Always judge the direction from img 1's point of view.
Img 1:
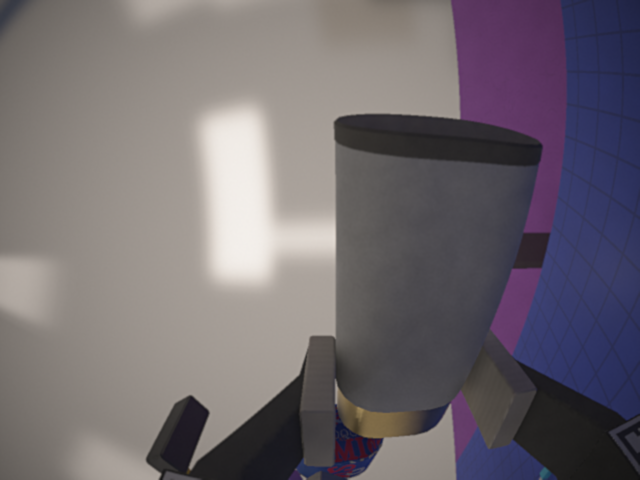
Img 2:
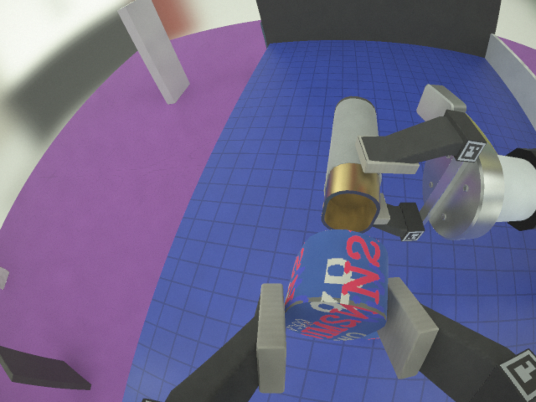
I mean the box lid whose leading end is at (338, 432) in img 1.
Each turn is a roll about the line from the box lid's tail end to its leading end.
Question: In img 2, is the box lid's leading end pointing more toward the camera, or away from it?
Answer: Away

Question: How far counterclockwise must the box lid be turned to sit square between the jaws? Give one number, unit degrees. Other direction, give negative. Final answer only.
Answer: -12
